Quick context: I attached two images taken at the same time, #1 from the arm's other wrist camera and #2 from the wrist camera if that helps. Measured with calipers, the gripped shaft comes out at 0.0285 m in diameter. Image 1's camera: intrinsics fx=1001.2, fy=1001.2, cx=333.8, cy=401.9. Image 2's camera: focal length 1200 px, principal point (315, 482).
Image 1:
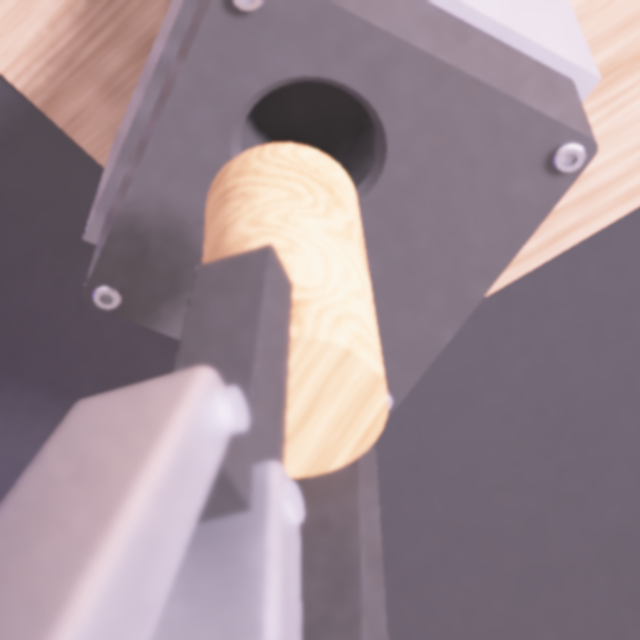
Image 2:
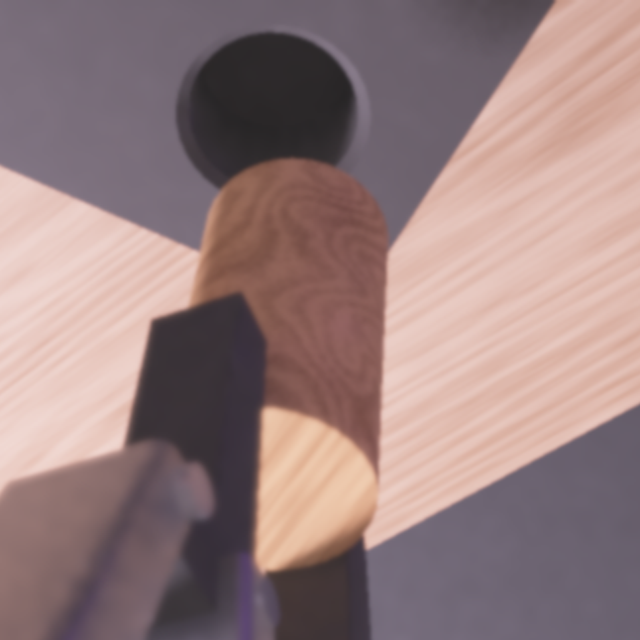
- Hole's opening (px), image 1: (309, 150)
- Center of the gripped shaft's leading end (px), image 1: (282, 212)
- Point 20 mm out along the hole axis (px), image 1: (307, 201)
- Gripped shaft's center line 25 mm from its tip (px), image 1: (286, 290)
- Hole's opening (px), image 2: (273, 120)
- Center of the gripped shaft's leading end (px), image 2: (297, 240)
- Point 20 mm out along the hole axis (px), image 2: (269, 180)
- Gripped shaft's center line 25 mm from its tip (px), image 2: (283, 341)
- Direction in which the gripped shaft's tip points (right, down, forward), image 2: [0.07, -0.71, 0.70]
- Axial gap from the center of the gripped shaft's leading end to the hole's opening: 31 mm
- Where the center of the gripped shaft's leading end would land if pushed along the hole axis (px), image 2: (299, 144)
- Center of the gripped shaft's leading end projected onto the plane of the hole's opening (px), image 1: (287, 131)
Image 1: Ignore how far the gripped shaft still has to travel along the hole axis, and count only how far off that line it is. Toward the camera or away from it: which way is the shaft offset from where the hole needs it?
Toward
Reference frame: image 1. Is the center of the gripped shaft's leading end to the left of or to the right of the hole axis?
Left
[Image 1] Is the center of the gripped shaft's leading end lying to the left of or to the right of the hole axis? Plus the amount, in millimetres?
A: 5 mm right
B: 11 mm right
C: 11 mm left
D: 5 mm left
D
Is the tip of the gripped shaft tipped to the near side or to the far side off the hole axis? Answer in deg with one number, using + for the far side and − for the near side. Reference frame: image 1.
2
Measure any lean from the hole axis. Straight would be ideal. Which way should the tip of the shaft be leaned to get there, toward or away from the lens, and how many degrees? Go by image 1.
Toward the lens, 2°
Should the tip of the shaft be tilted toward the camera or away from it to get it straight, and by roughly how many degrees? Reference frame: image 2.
Away from the camera, 2°
